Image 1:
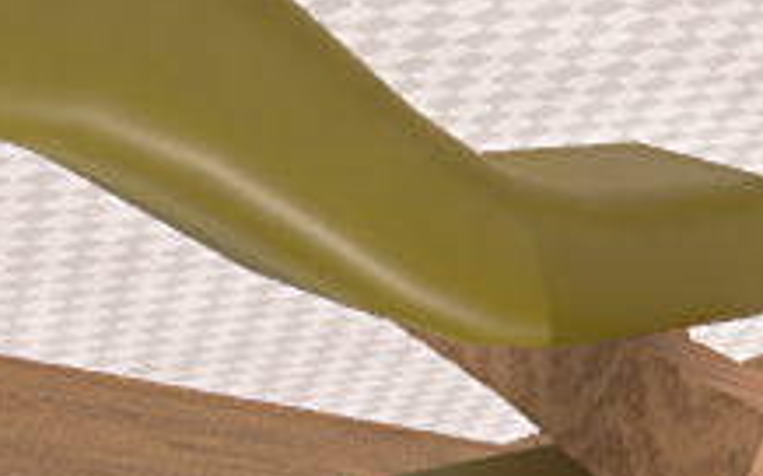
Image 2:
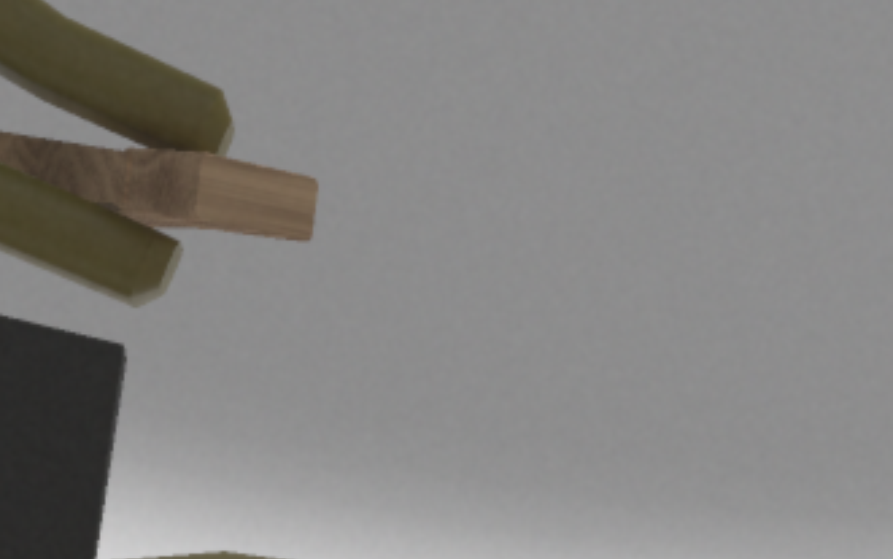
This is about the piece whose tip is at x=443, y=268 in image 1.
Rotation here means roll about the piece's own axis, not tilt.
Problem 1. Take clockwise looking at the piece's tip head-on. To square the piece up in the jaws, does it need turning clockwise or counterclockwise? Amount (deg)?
clockwise, 16°
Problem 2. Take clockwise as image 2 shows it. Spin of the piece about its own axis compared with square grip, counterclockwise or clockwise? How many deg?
counterclockwise, 16°
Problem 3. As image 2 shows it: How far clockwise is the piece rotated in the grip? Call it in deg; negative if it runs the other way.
-16
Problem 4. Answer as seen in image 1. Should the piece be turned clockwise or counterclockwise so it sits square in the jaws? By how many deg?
counterclockwise, 16°
